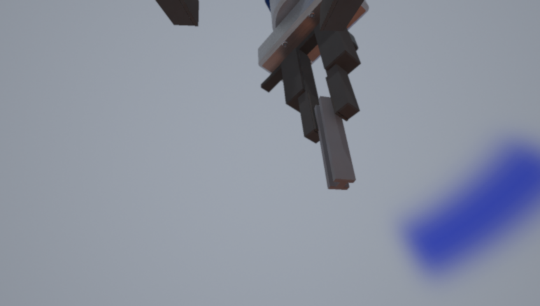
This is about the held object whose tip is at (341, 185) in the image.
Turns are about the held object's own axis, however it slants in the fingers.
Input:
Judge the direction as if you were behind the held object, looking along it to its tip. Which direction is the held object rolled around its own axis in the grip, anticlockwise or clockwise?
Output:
Clockwise
